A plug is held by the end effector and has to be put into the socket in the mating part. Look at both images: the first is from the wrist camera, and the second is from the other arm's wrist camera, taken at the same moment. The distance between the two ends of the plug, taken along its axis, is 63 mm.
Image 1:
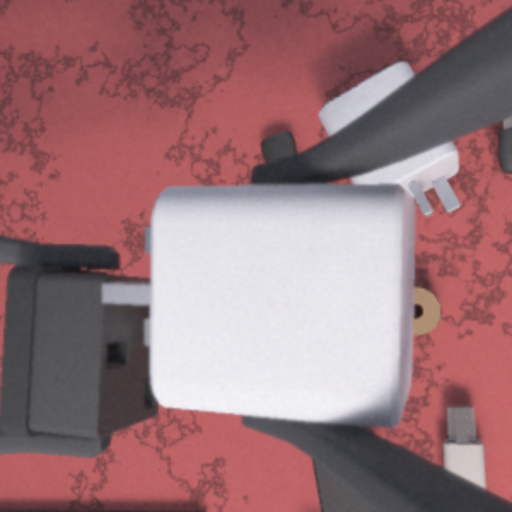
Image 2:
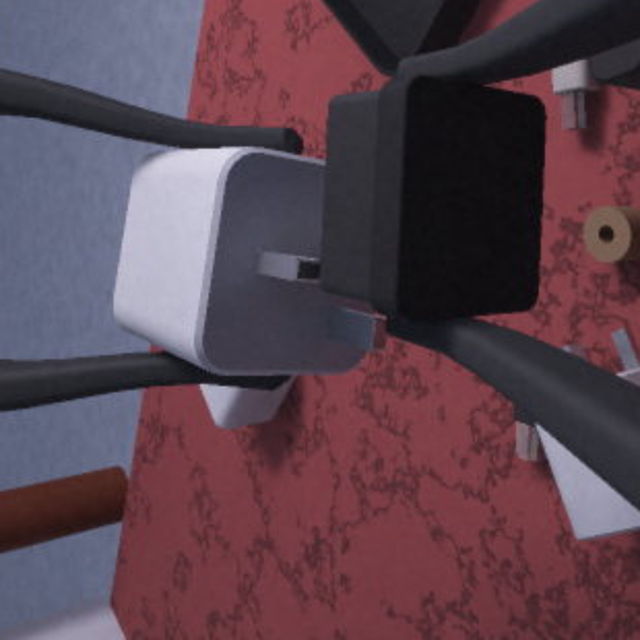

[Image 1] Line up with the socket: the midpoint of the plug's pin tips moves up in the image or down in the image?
Down

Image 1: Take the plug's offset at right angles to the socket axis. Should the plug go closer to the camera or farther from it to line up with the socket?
Farther

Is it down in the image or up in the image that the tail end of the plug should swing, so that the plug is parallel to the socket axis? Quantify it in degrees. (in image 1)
0°

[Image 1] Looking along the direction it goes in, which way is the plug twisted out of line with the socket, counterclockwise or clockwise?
It's twisted 6° counterclockwise out of line.

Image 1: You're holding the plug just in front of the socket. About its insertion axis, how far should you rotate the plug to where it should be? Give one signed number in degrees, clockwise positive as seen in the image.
+6°
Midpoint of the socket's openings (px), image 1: (134, 351)
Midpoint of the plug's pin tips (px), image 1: (127, 288)
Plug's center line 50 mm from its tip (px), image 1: (345, 297)
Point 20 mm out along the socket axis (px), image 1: (212, 357)
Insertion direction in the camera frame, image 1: [-0.96, -0.02, 0.28]
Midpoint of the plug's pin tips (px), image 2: (348, 274)
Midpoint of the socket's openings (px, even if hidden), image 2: (389, 196)
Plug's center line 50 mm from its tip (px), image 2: (226, 251)
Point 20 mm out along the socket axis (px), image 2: (330, 193)
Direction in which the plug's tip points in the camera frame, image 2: [0.64, 0.01, -0.77]
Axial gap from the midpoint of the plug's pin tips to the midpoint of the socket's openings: 2 mm
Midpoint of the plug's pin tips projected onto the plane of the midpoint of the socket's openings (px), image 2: (353, 275)
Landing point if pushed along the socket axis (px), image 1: (121, 288)

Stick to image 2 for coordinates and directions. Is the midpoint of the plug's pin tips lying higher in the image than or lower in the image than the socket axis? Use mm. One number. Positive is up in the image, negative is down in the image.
-15

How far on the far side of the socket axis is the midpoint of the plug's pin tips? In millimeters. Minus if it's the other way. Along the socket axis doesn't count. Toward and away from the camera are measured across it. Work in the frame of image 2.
-6

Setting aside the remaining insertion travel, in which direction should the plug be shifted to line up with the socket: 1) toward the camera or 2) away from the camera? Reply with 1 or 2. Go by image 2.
2
